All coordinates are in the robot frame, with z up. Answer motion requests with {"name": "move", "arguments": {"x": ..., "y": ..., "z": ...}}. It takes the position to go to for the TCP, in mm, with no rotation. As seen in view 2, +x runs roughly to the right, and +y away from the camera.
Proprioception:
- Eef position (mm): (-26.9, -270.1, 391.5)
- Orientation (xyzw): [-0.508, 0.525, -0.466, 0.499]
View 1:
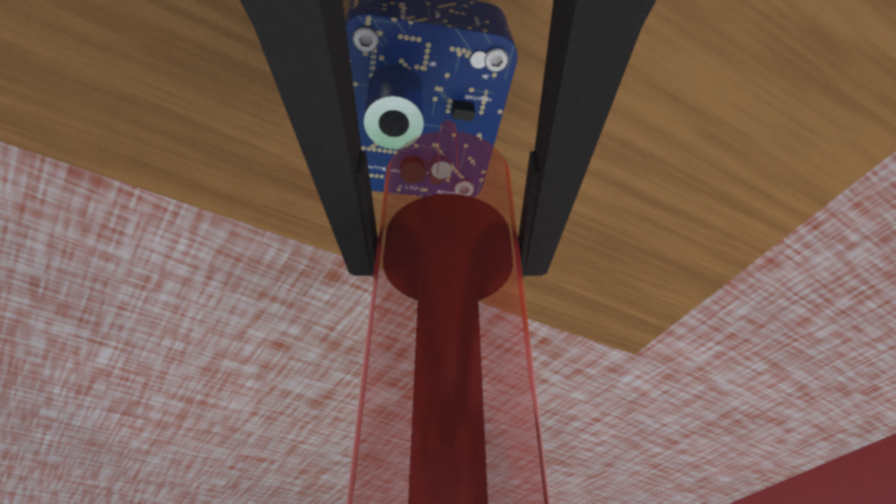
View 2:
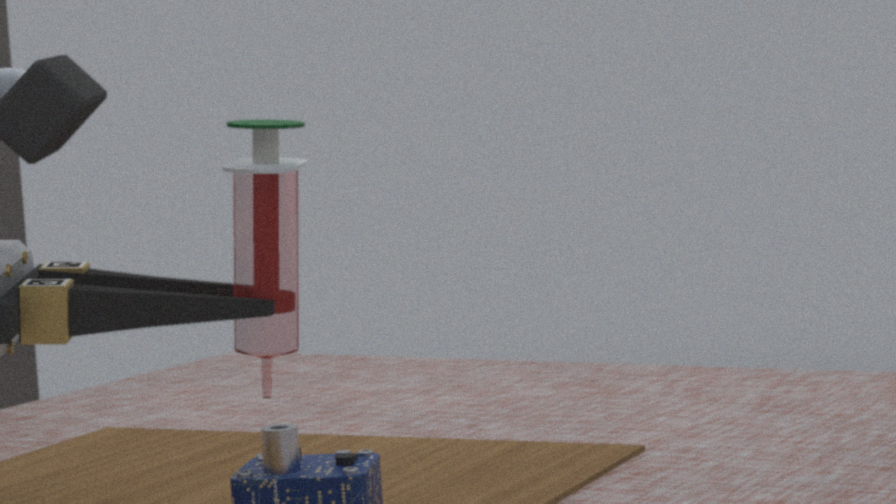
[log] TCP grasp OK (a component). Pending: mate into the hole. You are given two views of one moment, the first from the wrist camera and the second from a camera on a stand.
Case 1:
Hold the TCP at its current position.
{"name": "move", "arguments": {"x": -26.9, "y": -270.1, "z": 391.5}}
